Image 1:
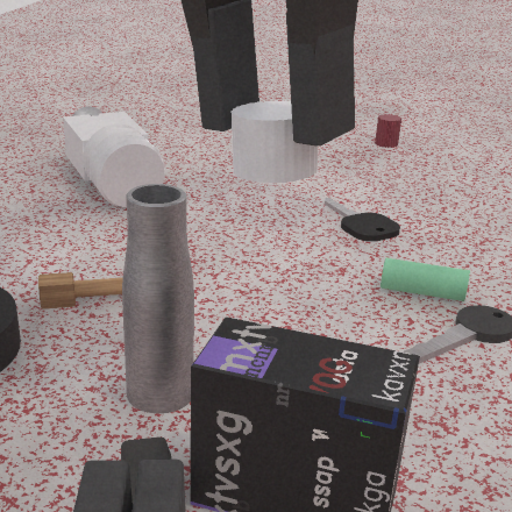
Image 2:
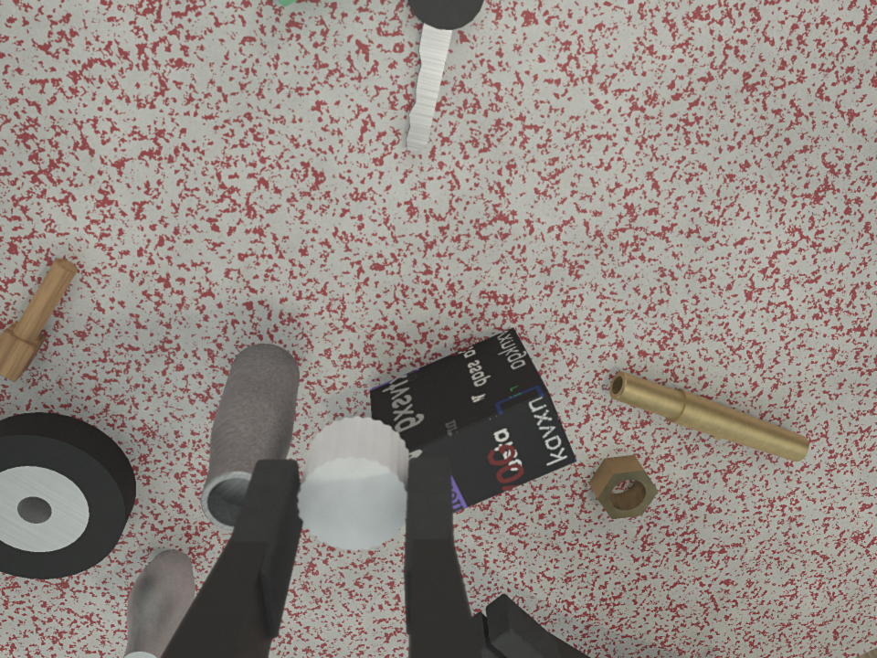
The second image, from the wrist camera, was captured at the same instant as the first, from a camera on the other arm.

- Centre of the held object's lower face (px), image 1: (275, 170)
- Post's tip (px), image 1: (156, 194)
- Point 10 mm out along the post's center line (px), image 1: (155, 160)
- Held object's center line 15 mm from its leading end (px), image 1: (274, 113)
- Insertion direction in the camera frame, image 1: [-0.02, 0.86, 0.51]
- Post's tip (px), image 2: (237, 502)
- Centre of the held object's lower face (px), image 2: (358, 461)
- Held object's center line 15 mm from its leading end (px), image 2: (353, 502)
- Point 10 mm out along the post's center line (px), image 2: (231, 529)
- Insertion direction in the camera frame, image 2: [-0.11, -0.38, 0.92]
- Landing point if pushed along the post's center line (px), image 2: (357, 436)
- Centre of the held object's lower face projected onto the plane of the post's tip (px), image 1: (272, 207)
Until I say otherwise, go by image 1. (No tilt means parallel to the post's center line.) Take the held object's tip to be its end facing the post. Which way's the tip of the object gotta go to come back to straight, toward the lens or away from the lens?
Away
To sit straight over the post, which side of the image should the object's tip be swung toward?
Left
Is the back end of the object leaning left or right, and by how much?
Left, 4°
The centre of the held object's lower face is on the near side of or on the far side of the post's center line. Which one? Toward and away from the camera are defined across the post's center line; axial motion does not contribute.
Near side
